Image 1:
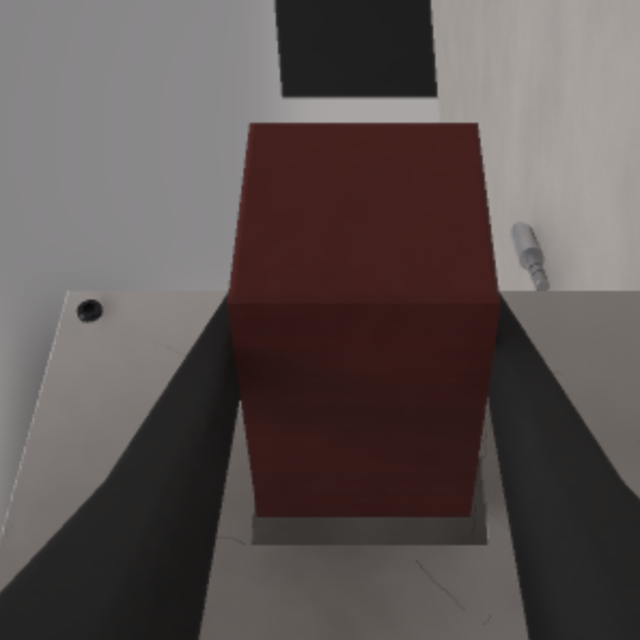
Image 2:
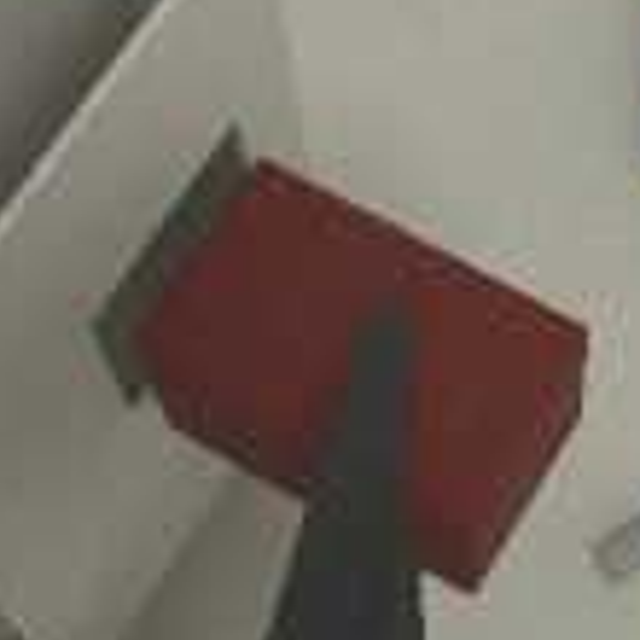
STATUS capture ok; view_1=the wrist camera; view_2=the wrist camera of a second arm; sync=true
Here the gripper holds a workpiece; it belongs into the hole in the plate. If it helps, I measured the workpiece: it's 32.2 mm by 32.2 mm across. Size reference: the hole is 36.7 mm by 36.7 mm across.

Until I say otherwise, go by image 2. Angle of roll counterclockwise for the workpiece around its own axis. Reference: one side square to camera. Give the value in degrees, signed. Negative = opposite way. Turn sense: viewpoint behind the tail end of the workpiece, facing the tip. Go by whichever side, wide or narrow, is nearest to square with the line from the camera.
-17.6
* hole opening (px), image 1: [369, 439]
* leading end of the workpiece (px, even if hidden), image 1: [363, 426]
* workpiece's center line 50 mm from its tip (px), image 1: [363, 214]
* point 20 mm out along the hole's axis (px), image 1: [370, 368]
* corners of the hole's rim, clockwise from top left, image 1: [267, 348], [470, 348], [489, 545], [251, 545]
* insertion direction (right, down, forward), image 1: [0.00, 0.74, 0.67]
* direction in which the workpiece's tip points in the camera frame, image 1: [0.00, 0.74, 0.67]
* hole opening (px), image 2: [183, 274]
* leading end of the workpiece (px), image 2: [209, 293]
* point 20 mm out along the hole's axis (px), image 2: [300, 338]
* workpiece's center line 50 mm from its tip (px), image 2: [514, 459]
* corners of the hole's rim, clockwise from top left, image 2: [238, 115], [264, 231], [133, 422], [90, 324]
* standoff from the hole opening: 5.4 mm
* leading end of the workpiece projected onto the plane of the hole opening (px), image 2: [179, 276]
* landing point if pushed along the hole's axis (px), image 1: [363, 443]
